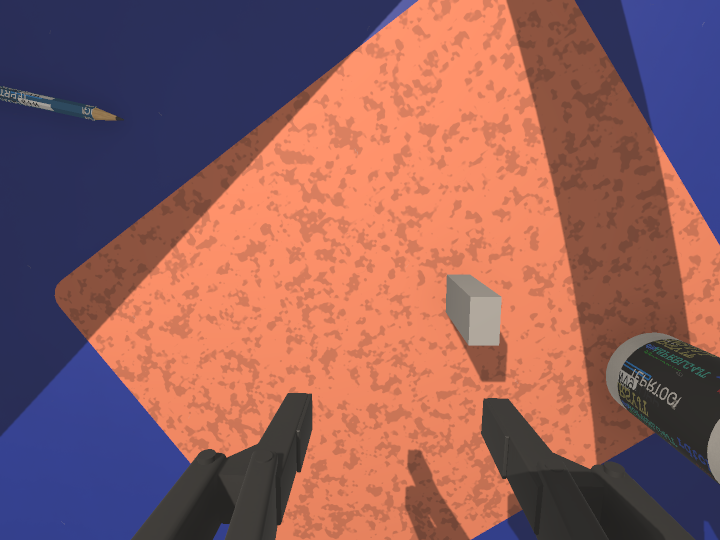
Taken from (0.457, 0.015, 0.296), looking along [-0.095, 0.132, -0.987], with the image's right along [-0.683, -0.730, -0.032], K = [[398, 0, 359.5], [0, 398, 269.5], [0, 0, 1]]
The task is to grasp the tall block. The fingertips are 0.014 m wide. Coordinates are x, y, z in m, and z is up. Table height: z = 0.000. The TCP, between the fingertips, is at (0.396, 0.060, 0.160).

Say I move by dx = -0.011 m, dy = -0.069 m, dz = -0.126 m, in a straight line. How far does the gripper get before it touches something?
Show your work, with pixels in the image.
Path of the gripper's tip: (396, 413) to (474, 261)
Height above the table: 0.160 m to 0.034 m
Nothing is in the way.
Answer: All the way
